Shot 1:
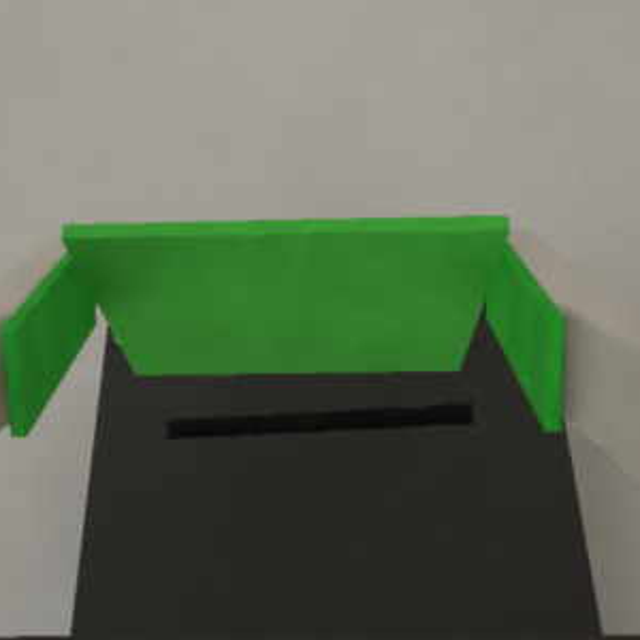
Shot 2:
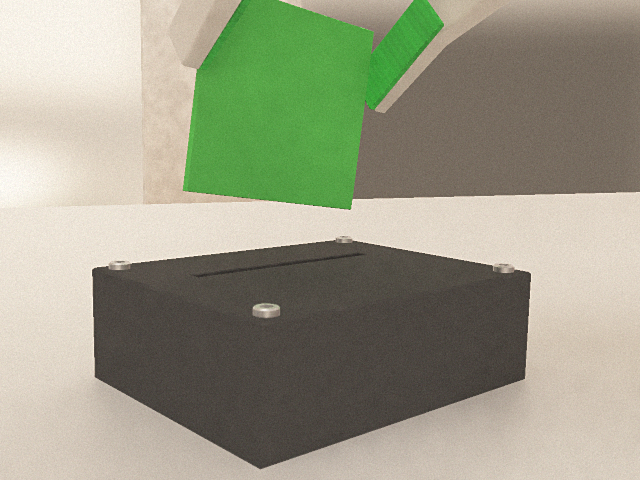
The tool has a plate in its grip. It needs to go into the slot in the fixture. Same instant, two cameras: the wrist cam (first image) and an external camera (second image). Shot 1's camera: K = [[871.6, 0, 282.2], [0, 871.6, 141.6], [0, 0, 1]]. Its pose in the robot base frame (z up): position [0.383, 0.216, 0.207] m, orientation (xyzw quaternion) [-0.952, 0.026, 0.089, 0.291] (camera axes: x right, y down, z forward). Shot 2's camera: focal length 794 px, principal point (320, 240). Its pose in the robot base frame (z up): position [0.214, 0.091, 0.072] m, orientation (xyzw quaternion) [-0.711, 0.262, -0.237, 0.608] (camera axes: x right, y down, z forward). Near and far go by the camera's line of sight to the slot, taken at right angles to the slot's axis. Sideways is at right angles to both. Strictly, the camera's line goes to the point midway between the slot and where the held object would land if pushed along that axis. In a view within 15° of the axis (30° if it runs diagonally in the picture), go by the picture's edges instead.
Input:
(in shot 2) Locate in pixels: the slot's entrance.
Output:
(286, 263)
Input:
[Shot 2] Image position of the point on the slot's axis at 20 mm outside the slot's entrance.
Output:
(287, 194)
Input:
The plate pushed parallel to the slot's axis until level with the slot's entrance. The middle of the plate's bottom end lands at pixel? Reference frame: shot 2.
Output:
(273, 261)
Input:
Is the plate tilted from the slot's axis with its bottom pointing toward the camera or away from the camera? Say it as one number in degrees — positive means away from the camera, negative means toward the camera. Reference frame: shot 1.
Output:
3.7
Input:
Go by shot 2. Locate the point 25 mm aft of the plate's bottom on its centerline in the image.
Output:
(284, 115)
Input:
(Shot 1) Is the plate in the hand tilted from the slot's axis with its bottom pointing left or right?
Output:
left
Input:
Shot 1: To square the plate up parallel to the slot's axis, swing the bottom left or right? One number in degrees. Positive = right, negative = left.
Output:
7.1
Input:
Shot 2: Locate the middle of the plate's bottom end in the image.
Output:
(273, 201)
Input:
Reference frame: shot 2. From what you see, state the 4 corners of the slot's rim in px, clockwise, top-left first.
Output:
(190, 274), (358, 252), (367, 254), (198, 277)
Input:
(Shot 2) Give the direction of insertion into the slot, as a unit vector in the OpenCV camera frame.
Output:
[-0.02, 0.99, 0.15]
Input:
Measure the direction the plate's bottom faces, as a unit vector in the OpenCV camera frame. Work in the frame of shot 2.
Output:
[-0.13, 0.99, 0.06]
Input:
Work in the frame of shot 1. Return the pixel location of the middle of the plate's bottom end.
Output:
(296, 367)
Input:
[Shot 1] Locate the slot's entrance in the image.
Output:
(315, 421)
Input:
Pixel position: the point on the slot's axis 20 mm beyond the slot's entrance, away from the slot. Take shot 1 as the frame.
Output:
(298, 389)
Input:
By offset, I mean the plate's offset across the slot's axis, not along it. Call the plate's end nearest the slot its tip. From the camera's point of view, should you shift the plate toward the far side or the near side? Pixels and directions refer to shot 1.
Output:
The near side
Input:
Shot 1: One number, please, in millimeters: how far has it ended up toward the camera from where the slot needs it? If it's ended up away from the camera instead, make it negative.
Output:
-5 mm
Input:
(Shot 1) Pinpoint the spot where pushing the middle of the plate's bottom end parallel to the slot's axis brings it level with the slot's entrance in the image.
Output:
(311, 396)
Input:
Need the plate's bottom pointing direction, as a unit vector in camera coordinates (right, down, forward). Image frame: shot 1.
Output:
[0.04, 0.56, 0.83]
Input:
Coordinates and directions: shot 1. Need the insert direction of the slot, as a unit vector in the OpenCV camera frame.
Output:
[0.18, 0.55, 0.82]
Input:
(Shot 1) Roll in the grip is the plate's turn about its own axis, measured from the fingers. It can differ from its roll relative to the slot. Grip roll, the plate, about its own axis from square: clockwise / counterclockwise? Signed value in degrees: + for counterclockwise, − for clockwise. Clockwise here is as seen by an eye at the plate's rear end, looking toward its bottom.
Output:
0.0
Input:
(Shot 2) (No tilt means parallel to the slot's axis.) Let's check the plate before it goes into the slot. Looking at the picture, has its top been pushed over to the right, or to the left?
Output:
Right
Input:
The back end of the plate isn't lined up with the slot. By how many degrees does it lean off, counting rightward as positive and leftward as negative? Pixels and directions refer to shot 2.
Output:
+6.4°
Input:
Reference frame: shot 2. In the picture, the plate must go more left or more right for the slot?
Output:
More right
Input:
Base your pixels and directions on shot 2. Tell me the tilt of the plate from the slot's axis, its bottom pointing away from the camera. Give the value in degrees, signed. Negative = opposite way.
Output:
-4.9
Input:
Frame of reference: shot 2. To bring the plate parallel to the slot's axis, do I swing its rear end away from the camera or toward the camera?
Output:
toward
